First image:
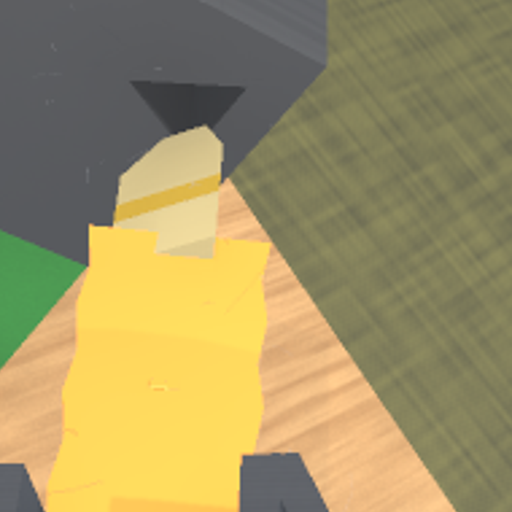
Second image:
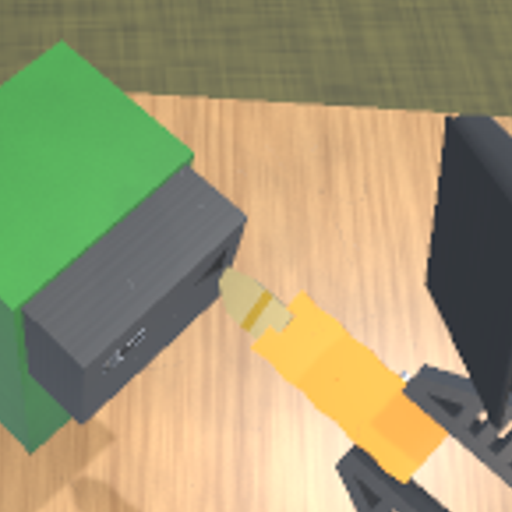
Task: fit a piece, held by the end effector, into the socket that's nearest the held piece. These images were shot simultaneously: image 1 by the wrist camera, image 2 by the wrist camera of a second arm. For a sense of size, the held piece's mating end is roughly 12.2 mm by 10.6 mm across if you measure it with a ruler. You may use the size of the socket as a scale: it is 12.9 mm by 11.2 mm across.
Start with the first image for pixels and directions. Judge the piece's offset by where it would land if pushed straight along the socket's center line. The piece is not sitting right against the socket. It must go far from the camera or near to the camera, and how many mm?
Near to the camera, by 2 mm.
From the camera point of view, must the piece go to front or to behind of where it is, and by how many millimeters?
To front, 2 mm
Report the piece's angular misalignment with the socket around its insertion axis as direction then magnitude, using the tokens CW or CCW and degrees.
CCW 27
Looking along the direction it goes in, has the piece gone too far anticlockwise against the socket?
Yes
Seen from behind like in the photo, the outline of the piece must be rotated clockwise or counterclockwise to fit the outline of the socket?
clockwise
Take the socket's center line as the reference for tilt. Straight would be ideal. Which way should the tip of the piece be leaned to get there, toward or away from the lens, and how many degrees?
Toward the lens, 3°
